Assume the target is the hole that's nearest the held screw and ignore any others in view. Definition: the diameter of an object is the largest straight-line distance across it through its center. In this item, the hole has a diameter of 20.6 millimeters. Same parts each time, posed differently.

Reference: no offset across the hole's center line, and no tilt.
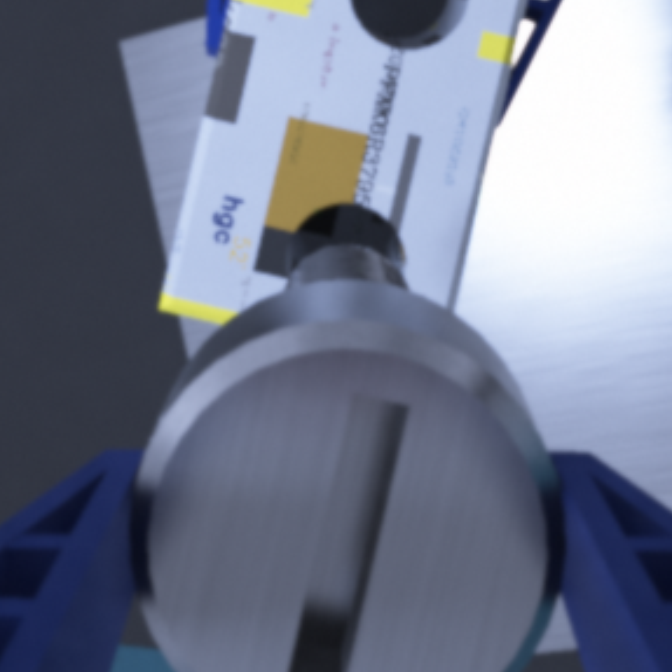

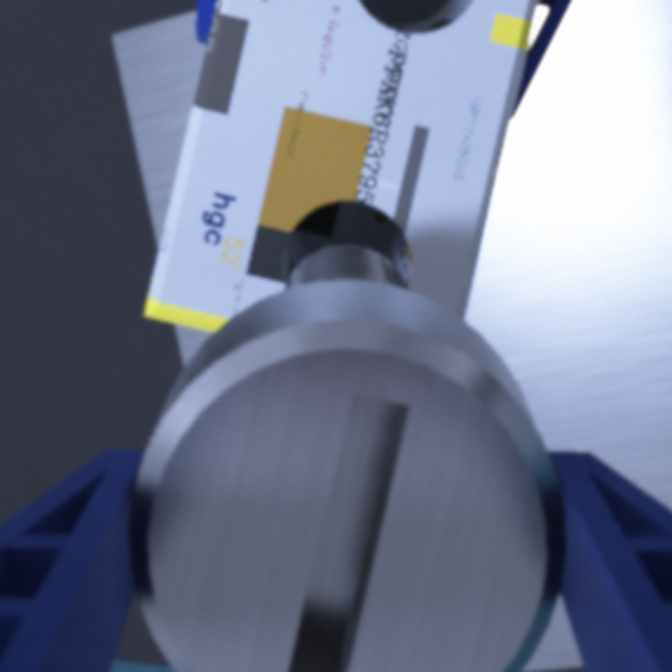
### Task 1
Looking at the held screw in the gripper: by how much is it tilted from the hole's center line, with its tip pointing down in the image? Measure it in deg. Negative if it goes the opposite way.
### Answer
0

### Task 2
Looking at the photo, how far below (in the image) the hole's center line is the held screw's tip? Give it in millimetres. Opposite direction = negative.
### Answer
3.4

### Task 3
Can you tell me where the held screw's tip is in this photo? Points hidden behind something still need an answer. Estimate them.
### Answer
(346, 309)

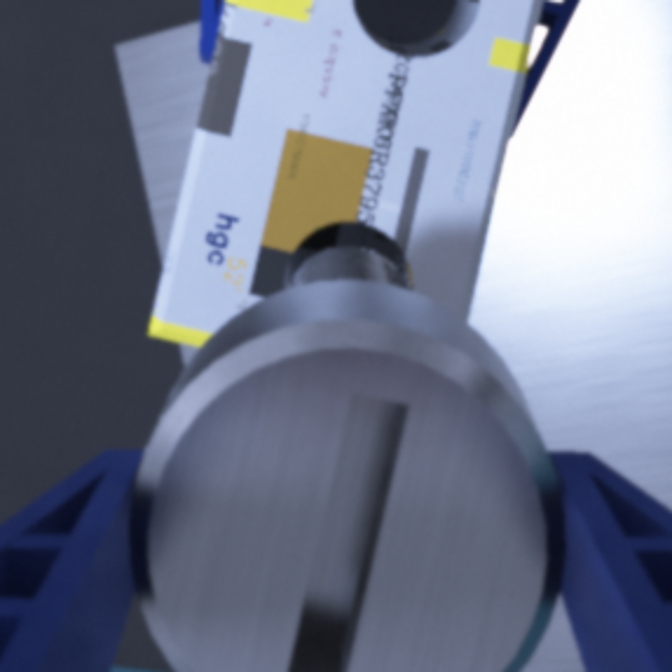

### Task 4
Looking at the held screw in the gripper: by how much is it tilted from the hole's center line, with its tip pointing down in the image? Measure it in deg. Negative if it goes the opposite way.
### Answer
0

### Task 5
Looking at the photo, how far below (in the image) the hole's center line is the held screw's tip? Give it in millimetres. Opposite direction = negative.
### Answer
-0.2

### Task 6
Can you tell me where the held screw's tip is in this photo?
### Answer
(348, 311)
